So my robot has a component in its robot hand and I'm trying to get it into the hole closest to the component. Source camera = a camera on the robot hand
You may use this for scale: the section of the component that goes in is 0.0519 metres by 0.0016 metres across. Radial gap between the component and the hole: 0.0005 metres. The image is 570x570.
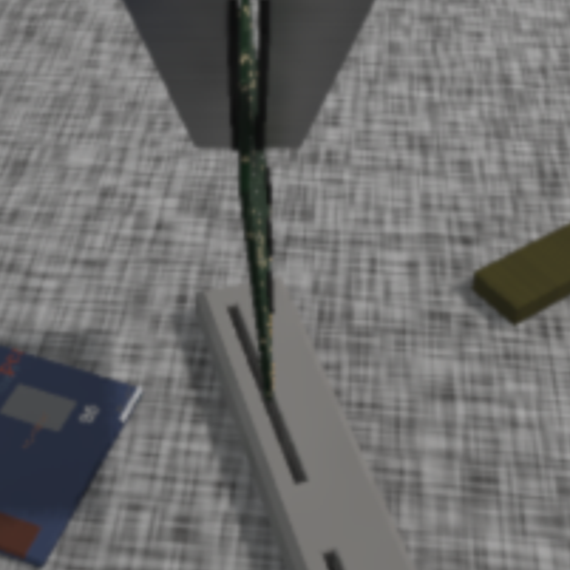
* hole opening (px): (263, 386)
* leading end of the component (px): (267, 293)
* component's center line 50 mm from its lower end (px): (247, 113)
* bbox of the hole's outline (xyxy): [225, 303, 307, 483]
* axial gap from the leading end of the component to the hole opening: 32 mm
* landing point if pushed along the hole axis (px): (265, 394)
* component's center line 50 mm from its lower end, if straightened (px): (273, 91)

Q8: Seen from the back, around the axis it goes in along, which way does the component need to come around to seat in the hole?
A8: Counterclockwise

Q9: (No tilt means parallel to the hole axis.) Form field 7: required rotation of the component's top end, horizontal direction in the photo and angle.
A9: Right, 4.9°

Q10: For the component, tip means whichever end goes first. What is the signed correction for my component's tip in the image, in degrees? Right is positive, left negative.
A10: -4.9°

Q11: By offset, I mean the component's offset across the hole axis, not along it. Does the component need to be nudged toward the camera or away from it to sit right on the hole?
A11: Away from it

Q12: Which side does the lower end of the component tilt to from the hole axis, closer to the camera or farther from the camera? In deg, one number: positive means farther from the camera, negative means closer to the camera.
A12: +6.8
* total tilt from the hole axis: 8.4 degrees
